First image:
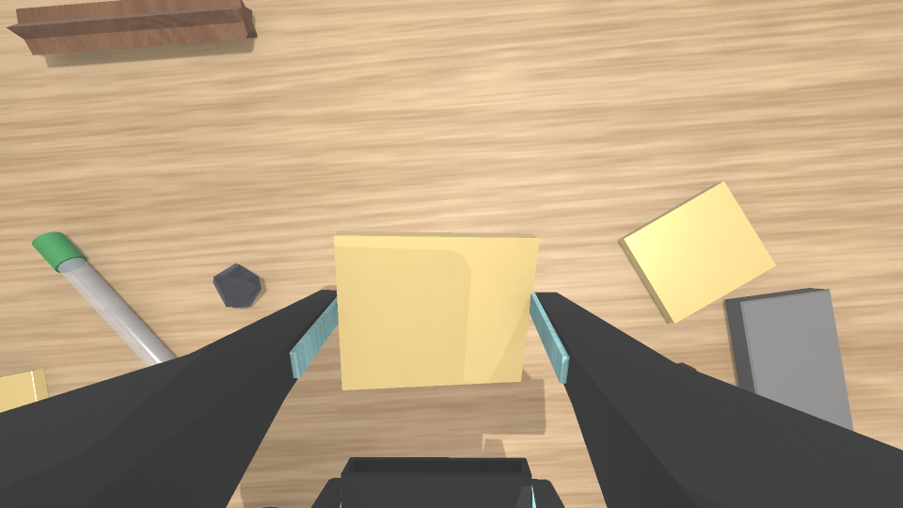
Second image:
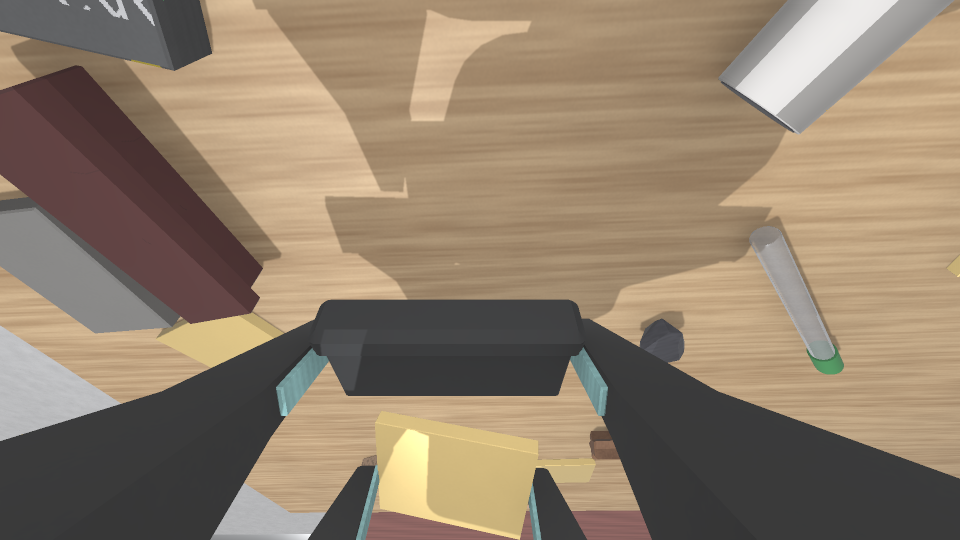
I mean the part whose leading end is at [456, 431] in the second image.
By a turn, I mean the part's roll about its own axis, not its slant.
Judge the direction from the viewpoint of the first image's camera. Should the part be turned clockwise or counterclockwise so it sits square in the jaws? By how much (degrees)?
clockwise, 10°

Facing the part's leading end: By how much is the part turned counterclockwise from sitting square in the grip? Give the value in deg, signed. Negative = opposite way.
-10
